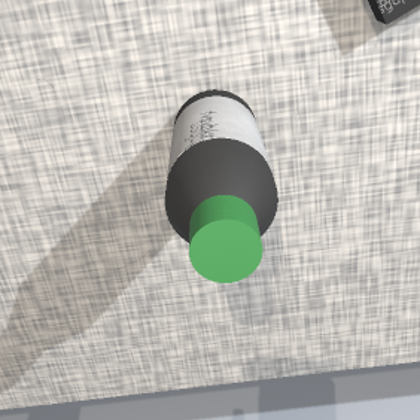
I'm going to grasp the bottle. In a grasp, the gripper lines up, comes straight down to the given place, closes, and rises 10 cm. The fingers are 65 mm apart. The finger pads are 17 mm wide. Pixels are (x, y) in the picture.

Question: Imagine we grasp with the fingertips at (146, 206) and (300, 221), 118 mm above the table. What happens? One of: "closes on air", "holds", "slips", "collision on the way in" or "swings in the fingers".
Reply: holds
